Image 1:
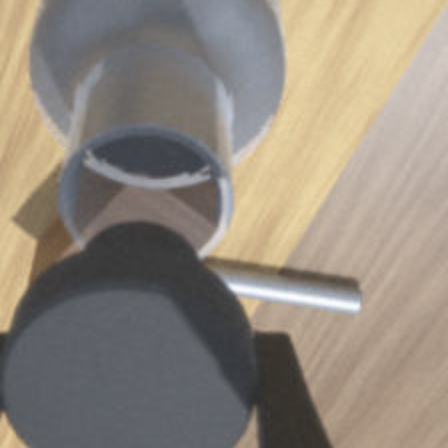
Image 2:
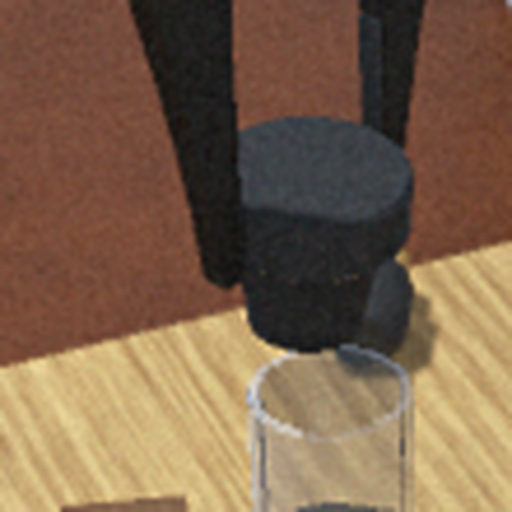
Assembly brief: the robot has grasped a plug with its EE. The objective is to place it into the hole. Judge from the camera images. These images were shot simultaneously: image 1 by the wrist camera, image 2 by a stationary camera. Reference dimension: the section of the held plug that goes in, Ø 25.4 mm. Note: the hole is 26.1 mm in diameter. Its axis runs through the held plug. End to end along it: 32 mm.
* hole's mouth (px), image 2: (330, 390)
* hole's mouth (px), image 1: (145, 204)

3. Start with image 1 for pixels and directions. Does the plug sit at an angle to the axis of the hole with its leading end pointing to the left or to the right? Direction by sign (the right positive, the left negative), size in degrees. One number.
0
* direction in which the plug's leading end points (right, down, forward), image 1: [0.00, -0.54, 0.84]
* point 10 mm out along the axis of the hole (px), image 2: (328, 343)
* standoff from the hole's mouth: 1.3 cm
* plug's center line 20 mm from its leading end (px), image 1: (132, 346)
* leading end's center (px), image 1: (139, 277)
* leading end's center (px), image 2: (305, 317)
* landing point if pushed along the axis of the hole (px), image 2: (307, 376)
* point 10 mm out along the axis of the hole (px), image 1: (142, 237)
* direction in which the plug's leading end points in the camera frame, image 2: [0.00, 0.80, 0.60]
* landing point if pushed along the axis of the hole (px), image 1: (143, 234)

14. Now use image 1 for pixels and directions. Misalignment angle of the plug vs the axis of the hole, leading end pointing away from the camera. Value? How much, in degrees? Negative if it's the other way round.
5

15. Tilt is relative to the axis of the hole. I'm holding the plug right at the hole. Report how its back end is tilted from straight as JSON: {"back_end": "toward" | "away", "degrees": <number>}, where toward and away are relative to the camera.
{"back_end": "toward", "degrees": 5}
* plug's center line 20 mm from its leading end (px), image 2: (309, 226)

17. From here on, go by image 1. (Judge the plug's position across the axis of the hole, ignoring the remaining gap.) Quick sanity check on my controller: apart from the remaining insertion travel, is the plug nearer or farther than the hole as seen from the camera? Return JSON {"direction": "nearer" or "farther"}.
{"direction": "farther"}

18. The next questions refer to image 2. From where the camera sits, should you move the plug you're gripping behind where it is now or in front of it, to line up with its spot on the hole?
In front

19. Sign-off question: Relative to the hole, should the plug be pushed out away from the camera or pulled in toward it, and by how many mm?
In toward the camera, 5 mm
